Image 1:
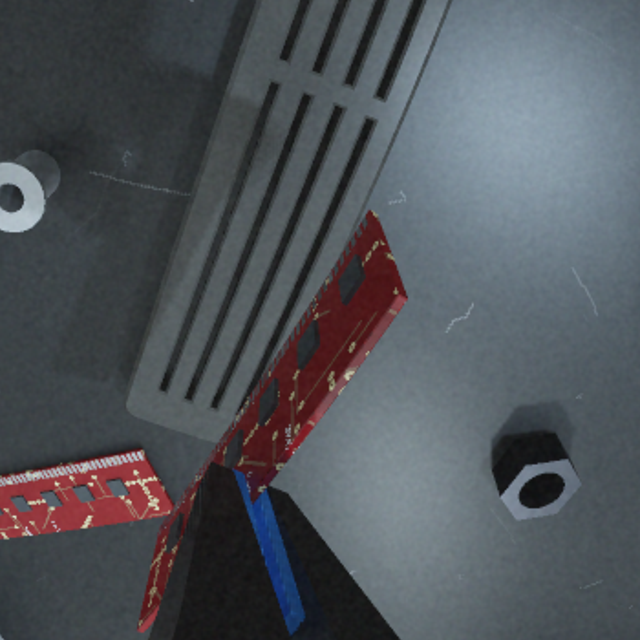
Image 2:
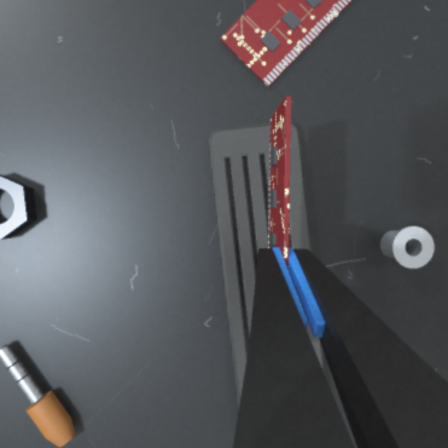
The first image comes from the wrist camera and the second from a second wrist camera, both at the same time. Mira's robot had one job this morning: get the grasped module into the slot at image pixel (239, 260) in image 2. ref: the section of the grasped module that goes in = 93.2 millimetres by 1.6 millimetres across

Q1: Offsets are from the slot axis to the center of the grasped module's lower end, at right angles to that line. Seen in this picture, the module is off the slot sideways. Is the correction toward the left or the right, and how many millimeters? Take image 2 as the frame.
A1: Toward the left, 7.3 mm
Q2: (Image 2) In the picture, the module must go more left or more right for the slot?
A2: More left
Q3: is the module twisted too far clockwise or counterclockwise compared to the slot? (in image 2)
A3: clockwise
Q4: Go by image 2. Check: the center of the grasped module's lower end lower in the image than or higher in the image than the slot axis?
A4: higher
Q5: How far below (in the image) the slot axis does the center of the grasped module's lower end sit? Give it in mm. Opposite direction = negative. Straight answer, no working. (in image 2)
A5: -8.5
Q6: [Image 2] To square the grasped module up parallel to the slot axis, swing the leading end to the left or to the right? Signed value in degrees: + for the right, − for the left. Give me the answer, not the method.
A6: -0.4
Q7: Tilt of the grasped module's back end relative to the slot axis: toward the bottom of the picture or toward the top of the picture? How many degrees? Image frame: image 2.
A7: 0.1 degrees up
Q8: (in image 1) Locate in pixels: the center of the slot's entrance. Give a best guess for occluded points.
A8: (299, 286)
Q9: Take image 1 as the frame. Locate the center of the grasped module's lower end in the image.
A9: (251, 399)
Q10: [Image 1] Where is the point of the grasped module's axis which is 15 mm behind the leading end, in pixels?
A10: (247, 447)
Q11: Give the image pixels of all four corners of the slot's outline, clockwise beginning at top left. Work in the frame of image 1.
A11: (363, 125), (371, 129), (243, 414), (237, 411)
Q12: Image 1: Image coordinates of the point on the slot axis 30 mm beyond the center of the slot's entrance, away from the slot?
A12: (301, 348)
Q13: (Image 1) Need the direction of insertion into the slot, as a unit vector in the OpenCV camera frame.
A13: [0.15, -0.49, 0.86]
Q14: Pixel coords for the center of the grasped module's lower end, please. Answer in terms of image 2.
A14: (269, 248)
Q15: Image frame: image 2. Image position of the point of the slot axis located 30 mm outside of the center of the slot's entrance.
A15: (245, 268)
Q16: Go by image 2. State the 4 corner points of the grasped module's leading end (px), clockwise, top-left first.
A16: (269, 125), (274, 125), (270, 370), (265, 370)
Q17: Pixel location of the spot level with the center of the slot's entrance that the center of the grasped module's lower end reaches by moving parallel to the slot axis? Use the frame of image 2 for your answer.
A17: (254, 241)
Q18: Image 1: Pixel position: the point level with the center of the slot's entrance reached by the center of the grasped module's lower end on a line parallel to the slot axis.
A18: (259, 300)
